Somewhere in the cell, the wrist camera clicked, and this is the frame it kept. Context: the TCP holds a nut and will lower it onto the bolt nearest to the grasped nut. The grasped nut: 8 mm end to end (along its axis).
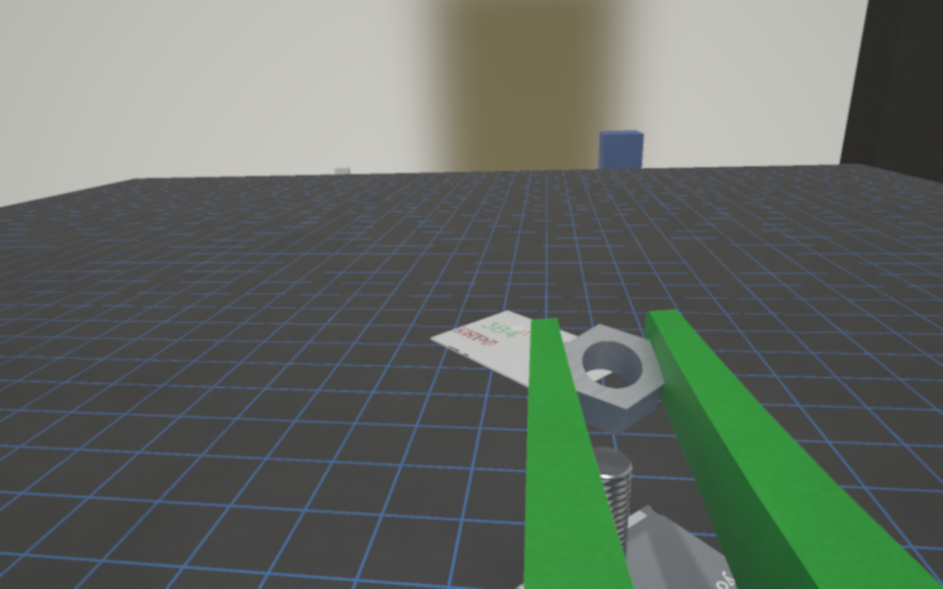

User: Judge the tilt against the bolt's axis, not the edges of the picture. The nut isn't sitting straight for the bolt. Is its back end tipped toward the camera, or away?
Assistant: Toward
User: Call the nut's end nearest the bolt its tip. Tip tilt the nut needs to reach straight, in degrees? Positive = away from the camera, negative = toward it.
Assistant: -25.0°
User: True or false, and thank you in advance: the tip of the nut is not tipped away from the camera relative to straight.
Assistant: False
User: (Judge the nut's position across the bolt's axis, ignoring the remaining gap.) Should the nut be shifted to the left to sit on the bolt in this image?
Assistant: No
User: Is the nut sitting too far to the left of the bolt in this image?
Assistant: Yes
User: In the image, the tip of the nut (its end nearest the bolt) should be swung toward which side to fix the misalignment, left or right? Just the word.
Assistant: right
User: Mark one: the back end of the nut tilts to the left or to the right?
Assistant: right
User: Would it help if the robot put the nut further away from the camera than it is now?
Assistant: No
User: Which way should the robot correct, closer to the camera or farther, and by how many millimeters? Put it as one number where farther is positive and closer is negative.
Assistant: -0.7 mm
